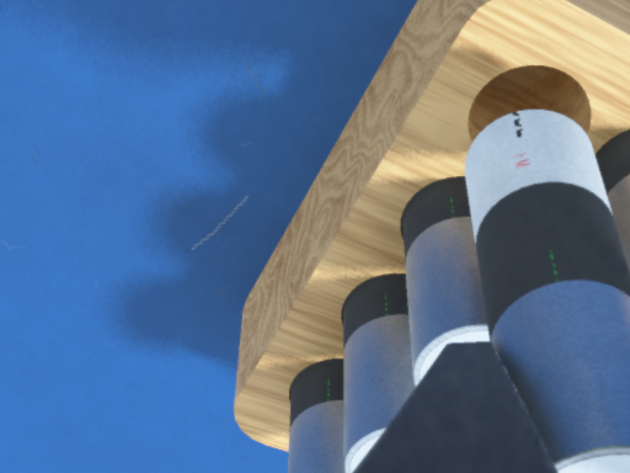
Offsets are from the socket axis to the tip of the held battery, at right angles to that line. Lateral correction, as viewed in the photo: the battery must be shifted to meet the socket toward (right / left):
Right

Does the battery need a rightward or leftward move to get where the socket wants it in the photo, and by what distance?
Rightward, 1.7 mm

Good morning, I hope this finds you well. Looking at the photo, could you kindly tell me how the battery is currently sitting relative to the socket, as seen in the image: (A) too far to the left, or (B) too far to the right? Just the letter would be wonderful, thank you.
A

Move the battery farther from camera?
Yes

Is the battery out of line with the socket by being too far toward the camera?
Yes
